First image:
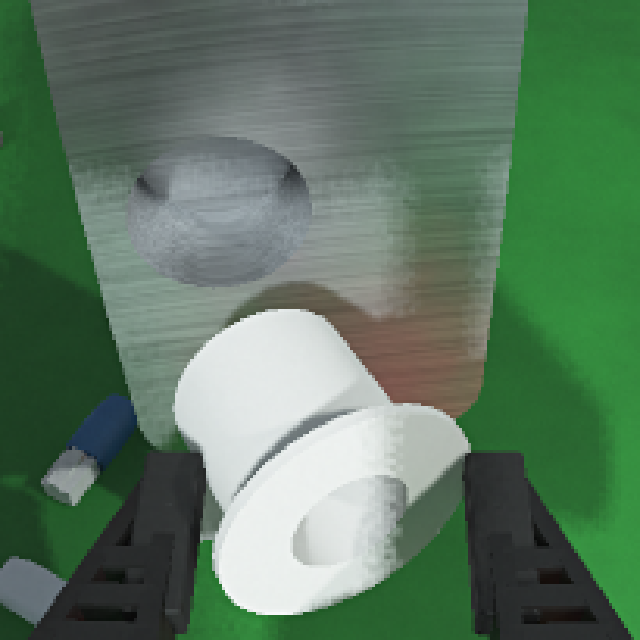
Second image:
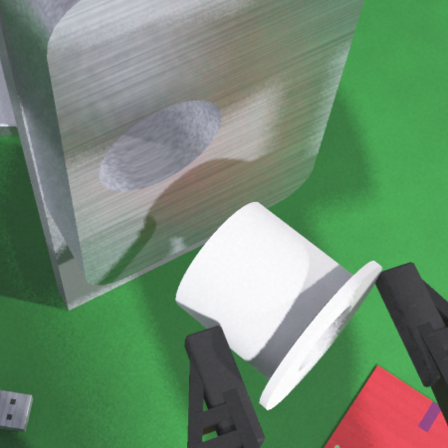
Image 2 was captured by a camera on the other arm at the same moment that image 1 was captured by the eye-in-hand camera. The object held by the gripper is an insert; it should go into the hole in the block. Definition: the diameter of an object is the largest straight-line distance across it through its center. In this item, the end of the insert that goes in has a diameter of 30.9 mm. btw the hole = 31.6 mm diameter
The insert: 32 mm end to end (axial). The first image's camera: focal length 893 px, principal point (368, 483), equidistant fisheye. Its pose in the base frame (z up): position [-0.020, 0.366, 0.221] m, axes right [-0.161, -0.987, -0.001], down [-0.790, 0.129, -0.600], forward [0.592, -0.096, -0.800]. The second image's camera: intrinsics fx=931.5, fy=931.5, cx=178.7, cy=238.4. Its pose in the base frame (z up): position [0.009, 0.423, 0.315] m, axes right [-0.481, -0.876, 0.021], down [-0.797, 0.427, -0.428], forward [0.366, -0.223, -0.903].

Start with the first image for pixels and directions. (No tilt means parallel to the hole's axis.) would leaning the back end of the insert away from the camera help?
yes
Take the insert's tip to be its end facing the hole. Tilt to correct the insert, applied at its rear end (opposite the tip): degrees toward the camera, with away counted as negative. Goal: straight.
-2°
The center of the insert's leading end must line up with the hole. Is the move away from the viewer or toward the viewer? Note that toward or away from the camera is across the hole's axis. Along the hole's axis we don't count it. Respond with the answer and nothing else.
Toward
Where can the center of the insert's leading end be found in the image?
(261, 385)
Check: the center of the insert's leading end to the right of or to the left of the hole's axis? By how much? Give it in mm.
Right, 4.4 mm
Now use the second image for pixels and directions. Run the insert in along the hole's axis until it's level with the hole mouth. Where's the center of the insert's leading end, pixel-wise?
(174, 182)
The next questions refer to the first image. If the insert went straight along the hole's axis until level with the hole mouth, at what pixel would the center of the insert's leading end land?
(251, 298)
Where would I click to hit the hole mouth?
(219, 216)
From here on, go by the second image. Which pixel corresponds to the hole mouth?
(161, 147)
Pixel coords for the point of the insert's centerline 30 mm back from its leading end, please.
(318, 333)
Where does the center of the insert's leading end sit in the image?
(219, 254)
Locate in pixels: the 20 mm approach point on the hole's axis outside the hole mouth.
(204, 217)
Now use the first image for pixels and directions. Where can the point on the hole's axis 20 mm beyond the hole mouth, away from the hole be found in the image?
(224, 292)
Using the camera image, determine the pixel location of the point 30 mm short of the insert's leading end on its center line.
(345, 513)
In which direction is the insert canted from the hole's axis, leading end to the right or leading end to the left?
Left
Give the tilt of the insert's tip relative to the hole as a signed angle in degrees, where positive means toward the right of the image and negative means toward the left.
-19°
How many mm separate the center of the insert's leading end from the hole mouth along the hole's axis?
22.2 mm
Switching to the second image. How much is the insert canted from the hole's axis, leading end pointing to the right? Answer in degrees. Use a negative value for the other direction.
-19
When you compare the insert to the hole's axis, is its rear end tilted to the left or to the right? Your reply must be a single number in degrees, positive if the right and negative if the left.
+19
